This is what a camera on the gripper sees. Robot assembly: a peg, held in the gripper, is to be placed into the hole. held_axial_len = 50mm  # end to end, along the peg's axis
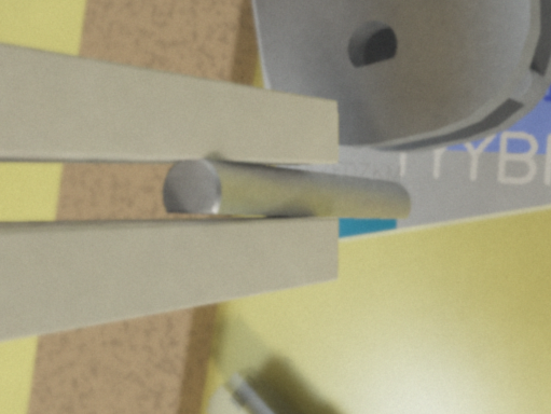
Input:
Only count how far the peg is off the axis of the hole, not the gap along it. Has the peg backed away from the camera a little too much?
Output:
No
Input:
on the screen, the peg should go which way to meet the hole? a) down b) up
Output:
b
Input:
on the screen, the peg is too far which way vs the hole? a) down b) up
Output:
a
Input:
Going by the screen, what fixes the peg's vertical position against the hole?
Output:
Bring it higher
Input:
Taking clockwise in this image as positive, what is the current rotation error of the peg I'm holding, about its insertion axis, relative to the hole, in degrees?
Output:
+10°
